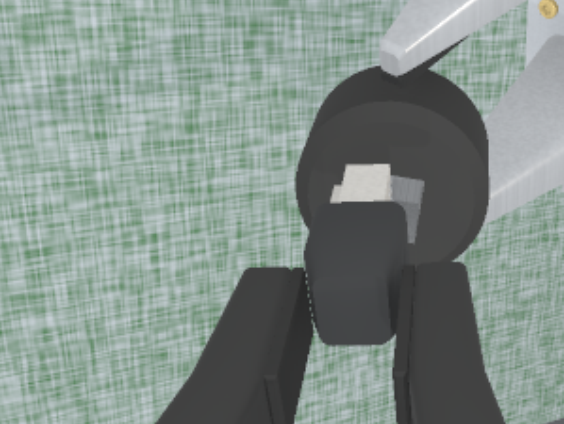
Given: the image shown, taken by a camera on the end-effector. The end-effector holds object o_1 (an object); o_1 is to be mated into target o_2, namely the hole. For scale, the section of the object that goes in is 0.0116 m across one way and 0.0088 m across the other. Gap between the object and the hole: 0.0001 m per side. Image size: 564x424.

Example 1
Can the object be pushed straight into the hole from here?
No. Roll the object 12 degrees clockwise, as seen from its back end. Move the object 4.7 mm to the right and 5.2 mm away from the viewer. Then push it straight in.
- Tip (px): (371, 198)
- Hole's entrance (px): (399, 209)
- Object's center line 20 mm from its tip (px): (360, 263)
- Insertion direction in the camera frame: [0.03, -0.57, 0.82]
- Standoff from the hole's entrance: 8.2 mm
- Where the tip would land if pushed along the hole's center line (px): (376, 175)
